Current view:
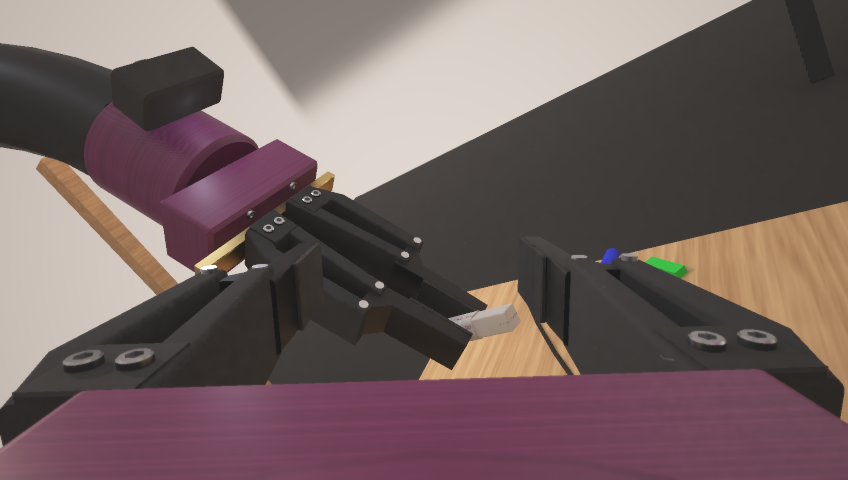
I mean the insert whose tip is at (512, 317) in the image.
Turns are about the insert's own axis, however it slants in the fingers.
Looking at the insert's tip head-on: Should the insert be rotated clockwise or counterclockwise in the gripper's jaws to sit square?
counterclockwise

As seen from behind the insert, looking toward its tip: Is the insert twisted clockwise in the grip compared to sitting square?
no
